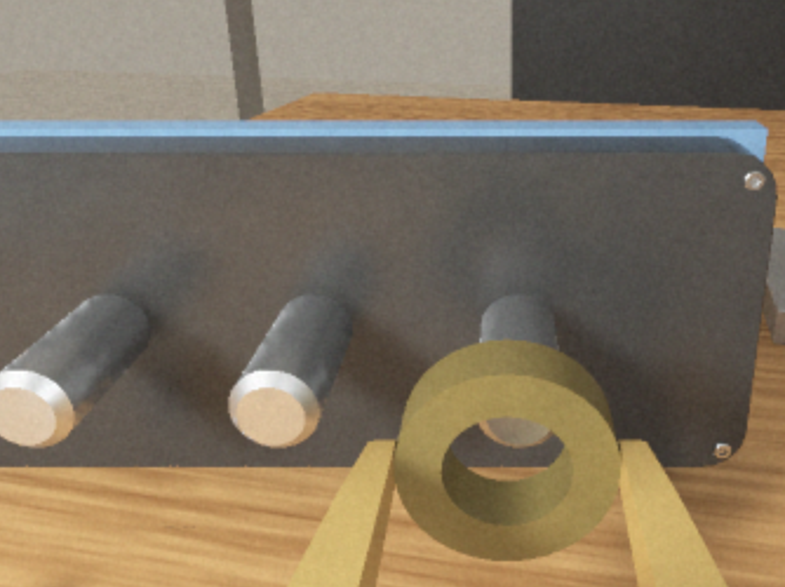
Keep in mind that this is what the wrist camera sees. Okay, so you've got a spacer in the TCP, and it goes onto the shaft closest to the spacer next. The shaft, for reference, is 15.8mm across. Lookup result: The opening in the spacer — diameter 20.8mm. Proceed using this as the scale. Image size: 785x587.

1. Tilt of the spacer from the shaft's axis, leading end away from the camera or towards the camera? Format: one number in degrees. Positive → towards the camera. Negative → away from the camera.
0
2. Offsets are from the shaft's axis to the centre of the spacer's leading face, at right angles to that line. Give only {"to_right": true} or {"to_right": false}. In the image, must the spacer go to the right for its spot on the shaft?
{"to_right": true}
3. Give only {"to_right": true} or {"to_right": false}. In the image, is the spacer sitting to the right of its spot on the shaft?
{"to_right": false}
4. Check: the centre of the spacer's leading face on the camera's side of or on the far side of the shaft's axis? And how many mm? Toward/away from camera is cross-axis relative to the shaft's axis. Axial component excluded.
1.7 mm to the far side
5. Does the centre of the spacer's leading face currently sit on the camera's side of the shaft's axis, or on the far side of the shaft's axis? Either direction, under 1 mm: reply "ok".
Far side
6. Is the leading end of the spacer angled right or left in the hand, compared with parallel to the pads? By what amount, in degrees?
0°
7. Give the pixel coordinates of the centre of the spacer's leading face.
(507, 430)
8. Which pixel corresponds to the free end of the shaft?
(520, 416)
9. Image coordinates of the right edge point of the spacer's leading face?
(611, 429)
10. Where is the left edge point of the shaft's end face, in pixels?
(486, 416)
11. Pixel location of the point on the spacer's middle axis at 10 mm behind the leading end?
(507, 469)
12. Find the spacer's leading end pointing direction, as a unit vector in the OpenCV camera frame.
[0.00, -0.34, 0.94]
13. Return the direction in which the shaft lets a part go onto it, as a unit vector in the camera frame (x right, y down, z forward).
[0.00, -0.34, 0.94]
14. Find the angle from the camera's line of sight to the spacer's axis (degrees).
36
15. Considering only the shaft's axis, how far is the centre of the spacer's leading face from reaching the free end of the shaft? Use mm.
1.7 mm
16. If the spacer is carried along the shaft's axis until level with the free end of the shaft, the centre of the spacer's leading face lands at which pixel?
(507, 424)
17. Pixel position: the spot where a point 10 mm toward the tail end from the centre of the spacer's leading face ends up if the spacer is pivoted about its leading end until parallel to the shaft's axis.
(507, 469)
